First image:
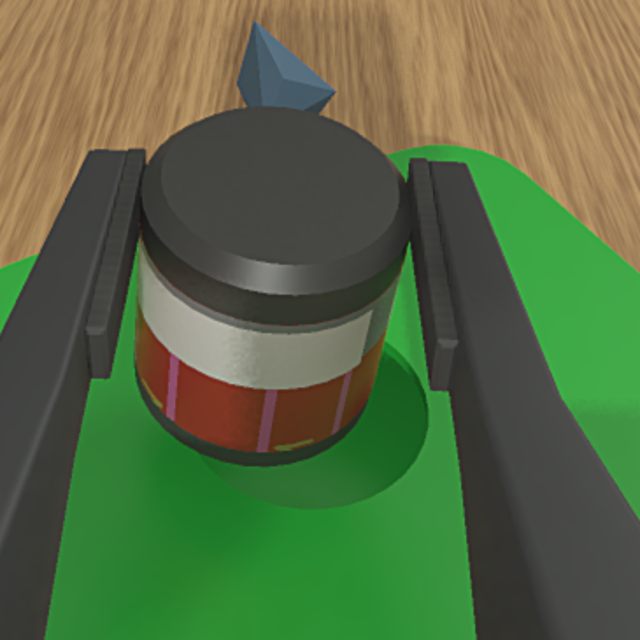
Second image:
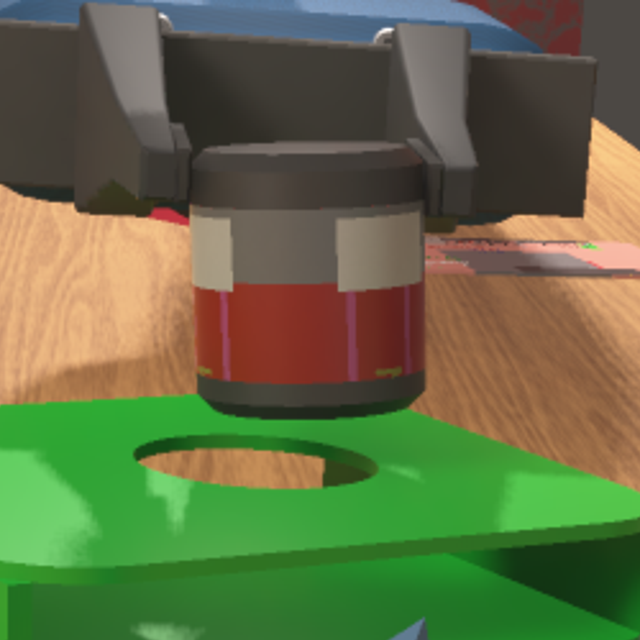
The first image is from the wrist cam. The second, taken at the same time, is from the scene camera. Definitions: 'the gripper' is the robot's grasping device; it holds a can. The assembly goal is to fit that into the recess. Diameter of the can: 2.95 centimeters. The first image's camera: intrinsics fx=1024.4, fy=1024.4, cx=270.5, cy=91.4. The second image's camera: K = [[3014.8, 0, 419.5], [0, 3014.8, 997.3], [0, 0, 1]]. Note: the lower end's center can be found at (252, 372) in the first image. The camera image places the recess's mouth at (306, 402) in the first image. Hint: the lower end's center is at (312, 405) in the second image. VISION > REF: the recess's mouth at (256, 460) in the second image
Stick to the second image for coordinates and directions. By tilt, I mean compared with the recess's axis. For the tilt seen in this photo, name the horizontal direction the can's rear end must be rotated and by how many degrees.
Right, 5°
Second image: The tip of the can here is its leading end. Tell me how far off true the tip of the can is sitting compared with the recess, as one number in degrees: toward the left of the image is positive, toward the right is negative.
-5°
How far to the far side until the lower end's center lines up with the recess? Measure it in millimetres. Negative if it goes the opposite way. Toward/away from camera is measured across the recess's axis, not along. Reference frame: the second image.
-2.2
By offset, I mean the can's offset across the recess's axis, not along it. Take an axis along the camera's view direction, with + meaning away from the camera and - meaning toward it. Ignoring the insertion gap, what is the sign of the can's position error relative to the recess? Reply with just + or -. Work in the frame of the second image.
+
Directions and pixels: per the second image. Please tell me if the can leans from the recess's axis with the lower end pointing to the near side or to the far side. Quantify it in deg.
Near side, 3°
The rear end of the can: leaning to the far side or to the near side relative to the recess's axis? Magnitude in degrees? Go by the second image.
Far side, 3°
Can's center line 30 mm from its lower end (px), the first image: (278, 192)
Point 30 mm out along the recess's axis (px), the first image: (317, 223)
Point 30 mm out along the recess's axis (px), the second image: (268, 222)
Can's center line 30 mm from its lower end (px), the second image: (305, 164)
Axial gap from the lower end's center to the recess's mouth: 7.1 mm
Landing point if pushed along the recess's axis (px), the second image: (309, 460)
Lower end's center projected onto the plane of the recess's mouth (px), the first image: (251, 410)
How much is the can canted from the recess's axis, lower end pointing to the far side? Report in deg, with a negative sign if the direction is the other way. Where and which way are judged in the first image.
3
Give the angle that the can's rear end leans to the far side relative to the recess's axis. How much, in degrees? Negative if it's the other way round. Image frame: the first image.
-3
